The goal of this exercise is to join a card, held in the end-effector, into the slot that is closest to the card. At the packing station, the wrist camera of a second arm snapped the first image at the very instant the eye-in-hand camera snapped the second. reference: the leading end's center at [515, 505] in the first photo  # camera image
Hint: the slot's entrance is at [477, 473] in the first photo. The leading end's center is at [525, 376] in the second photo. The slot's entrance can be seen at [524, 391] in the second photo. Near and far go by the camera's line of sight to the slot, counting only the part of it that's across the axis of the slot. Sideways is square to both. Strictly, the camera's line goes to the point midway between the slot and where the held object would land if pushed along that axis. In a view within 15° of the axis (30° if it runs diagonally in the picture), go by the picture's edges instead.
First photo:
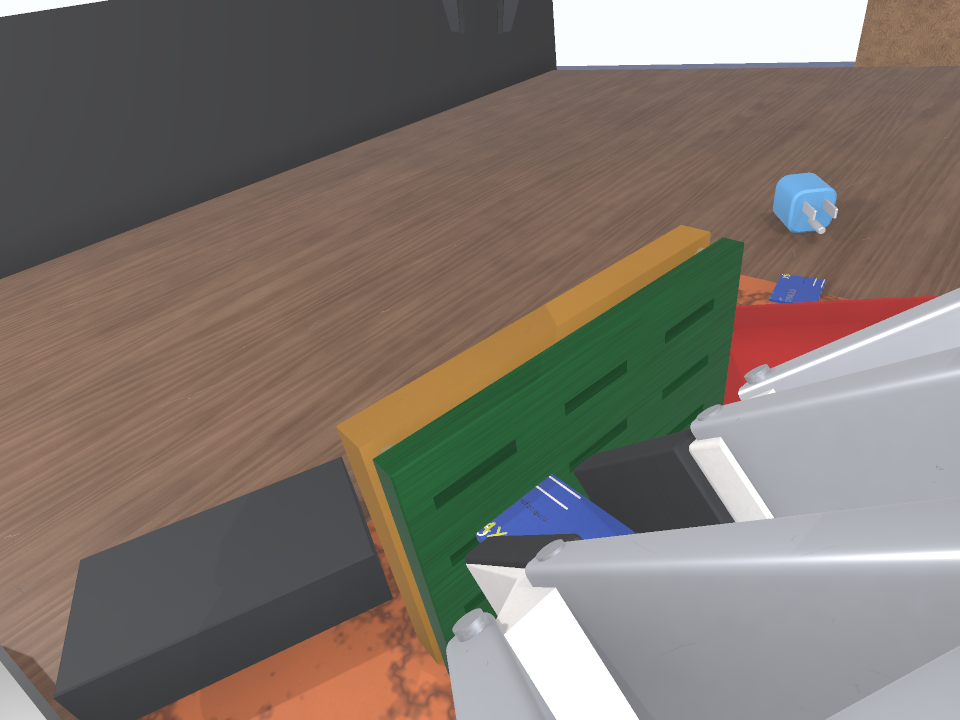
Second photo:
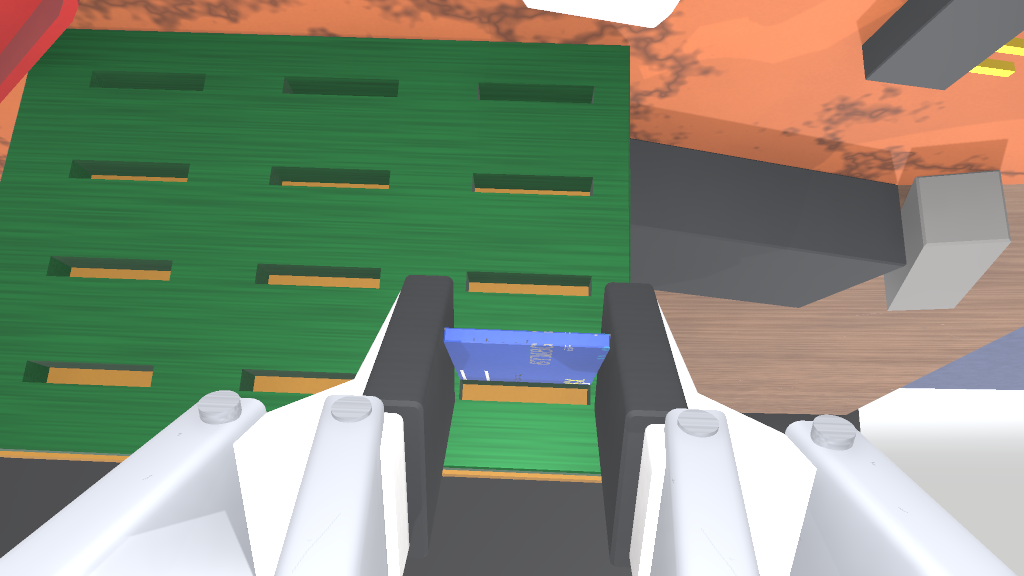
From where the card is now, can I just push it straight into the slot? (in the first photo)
Yes. It's lined up and straight, so push it straight in.
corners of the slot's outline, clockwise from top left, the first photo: [433, 497], [515, 439], [517, 451], [436, 510]
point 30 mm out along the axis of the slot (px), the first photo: [566, 544]
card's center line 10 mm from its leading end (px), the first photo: [546, 529]
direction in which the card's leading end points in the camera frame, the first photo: [-0.63, -0.37, 0.68]
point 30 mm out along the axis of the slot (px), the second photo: [525, 362]
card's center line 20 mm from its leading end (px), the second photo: [526, 354]
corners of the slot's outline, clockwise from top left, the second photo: [460, 377], [590, 382], [590, 405], [458, 399]
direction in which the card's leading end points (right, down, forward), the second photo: [0.01, 0.29, 0.96]
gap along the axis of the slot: 14.0 mm
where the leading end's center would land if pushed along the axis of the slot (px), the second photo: [525, 388]
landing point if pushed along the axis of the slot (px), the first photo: [477, 474]
